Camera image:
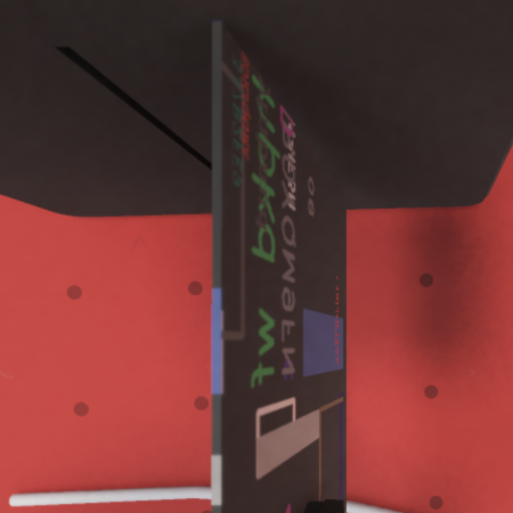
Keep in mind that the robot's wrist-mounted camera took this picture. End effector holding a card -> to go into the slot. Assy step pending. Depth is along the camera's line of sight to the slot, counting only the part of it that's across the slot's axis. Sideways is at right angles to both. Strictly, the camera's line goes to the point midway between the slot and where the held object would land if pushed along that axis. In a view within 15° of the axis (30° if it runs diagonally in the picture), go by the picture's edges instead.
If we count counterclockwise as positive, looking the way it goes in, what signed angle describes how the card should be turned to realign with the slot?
-4°
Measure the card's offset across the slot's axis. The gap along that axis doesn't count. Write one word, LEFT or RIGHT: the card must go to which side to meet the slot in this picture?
LEFT
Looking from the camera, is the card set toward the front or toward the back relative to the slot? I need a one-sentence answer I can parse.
It is set toward the front.
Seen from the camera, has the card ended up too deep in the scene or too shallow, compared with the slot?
Too shallow
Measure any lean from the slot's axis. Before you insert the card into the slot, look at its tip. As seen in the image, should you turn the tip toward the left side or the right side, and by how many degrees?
The left side, 3 degrees
